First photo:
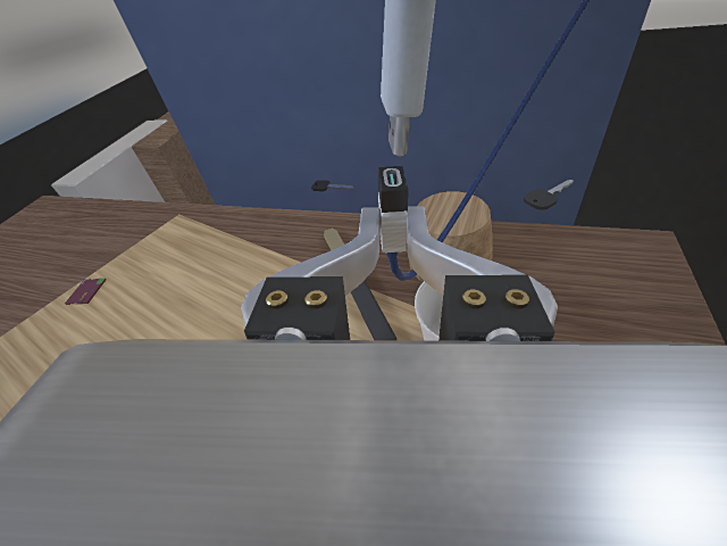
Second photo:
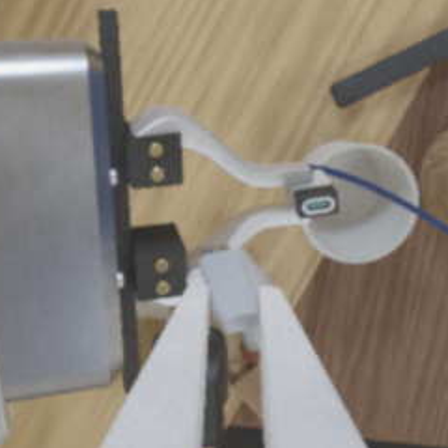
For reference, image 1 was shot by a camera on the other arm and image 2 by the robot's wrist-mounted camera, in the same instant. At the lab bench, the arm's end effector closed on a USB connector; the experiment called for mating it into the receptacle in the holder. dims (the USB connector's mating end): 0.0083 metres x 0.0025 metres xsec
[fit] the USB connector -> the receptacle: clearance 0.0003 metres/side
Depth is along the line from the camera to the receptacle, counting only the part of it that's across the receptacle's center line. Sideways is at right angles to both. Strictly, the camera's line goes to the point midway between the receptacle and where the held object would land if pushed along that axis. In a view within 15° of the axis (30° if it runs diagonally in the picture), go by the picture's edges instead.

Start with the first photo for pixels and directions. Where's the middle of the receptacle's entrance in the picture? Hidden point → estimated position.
[392, 177]
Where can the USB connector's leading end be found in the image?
[397, 147]
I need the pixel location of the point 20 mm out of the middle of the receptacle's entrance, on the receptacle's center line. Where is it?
[392, 111]
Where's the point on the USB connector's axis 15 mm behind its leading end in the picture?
[404, 51]
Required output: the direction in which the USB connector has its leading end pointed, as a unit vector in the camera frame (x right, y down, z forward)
[-0.02, 0.75, 0.66]
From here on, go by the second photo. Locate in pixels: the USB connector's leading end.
[215, 249]
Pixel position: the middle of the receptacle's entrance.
[318, 205]
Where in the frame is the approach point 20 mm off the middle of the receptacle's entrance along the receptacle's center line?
[333, 228]
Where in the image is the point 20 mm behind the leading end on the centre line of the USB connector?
[227, 284]
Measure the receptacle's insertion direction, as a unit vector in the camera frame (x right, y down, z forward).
[-0.13, -0.25, 0.96]
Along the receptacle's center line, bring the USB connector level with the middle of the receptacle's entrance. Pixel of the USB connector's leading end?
[208, 214]
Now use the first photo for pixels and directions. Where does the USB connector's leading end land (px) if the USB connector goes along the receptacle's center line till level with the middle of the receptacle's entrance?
[395, 260]
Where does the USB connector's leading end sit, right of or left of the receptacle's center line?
right
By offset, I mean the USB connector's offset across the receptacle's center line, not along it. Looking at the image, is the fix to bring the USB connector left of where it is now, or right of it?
The fix is to bring it left.
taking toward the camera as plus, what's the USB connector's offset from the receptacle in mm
+37.3 mm
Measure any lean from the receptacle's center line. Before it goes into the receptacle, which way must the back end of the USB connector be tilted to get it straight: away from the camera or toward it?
The back end must be tilted 4° toward the camera.
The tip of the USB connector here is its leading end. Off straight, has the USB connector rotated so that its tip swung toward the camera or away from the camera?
Toward the camera
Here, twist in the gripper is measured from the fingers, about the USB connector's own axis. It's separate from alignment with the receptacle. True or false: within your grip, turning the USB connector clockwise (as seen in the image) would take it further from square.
False
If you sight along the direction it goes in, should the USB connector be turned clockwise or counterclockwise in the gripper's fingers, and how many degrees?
Clockwise, 9 degrees
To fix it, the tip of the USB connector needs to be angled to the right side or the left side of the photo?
It needs to be angled to the right side.
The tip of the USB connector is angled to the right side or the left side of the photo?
It is angled to the left side.
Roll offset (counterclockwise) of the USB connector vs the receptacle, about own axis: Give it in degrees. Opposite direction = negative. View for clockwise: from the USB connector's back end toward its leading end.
2
